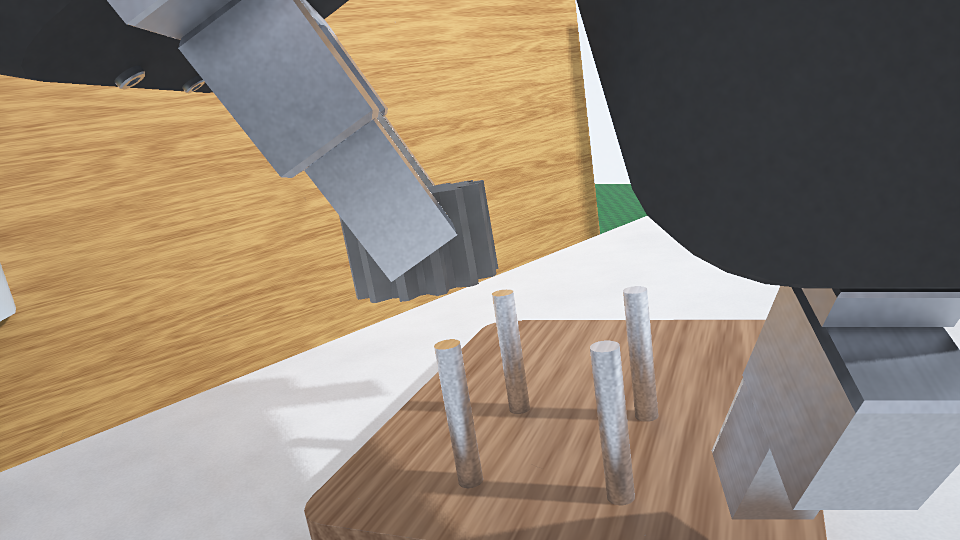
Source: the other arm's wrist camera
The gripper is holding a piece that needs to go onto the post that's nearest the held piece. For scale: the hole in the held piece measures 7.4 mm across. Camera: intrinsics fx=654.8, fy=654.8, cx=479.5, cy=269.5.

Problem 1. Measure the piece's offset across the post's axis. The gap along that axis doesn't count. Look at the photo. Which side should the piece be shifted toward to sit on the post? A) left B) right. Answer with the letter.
B

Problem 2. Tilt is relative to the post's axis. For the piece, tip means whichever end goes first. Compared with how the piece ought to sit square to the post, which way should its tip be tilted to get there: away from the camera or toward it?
Away from the camera
